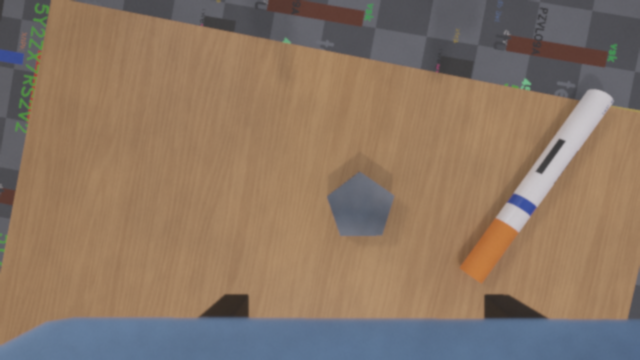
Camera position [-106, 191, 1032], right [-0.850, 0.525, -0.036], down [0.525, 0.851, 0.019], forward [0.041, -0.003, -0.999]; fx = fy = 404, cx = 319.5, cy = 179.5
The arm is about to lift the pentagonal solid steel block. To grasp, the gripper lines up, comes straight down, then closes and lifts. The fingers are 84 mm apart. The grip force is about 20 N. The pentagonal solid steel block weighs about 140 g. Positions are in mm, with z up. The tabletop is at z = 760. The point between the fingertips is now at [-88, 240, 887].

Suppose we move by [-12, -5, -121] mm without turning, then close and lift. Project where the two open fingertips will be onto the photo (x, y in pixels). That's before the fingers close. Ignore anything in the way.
[299, 234] and [427, 233]

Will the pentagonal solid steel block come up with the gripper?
Yes

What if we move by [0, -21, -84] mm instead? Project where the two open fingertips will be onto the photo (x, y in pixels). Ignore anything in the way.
[261, 231] and [409, 231]

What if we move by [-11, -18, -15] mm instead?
[257, 246] and [470, 246]
